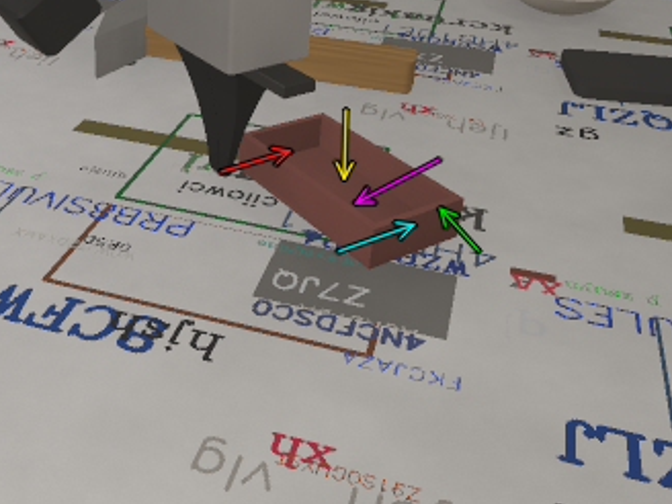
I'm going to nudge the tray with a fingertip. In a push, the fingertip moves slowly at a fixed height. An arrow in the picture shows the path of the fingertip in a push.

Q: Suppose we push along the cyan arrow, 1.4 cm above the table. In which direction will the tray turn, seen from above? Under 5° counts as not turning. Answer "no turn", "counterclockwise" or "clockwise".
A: counterclockwise
